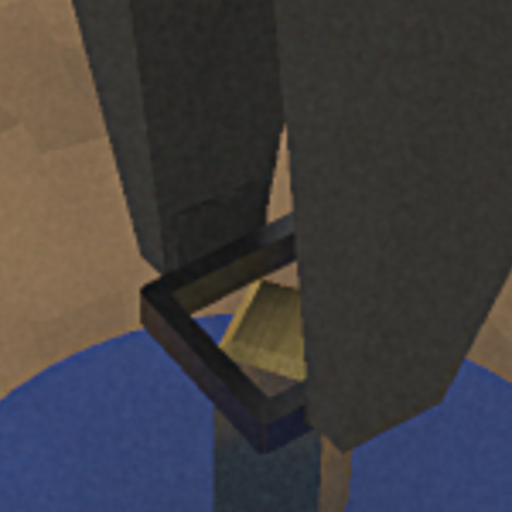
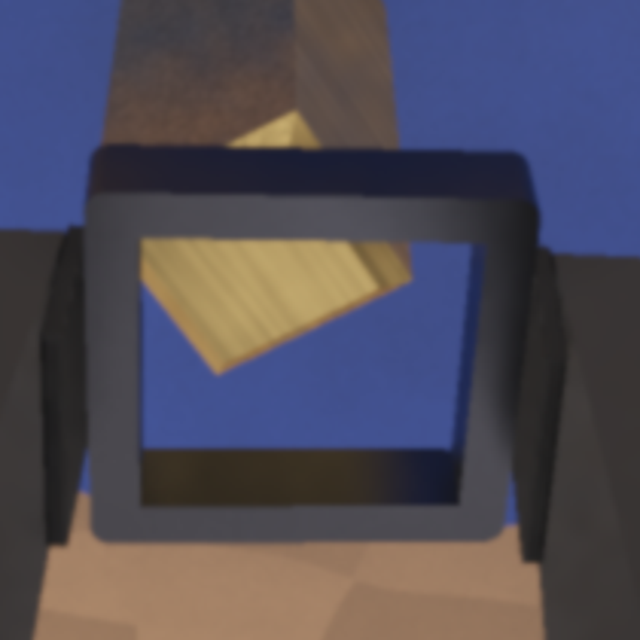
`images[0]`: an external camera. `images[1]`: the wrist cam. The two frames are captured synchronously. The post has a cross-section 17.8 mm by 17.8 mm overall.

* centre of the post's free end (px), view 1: (289, 321)
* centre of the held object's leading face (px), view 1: (282, 342)
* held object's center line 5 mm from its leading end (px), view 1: (283, 319)
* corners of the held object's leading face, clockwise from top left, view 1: (135, 320), (300, 238), (432, 364), (261, 459)
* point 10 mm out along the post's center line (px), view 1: (290, 274)
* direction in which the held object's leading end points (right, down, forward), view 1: [0.02, 0.82, 0.58]
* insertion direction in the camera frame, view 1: [0.04, 0.82, 0.57]
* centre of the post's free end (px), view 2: (254, 263)
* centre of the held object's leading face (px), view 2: (304, 324)
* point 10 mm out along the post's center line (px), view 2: (253, 344)
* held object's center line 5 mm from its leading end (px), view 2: (306, 364)
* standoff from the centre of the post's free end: 1.6 mm
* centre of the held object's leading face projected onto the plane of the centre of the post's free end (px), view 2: (304, 311)
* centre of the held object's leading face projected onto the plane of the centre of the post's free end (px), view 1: (281, 349)

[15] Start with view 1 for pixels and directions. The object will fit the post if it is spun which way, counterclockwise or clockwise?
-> counterclockwise

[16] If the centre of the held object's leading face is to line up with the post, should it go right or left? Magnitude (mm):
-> 1.0 mm right

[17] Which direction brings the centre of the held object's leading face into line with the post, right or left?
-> right

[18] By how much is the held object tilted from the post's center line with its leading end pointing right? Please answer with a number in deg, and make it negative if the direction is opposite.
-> -1

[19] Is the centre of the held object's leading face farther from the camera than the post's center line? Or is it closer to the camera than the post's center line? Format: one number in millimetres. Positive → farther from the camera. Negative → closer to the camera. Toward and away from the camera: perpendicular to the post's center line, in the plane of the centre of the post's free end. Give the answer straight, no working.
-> -5.8

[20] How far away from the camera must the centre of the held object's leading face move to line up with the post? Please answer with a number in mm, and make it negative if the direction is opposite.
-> 5.8
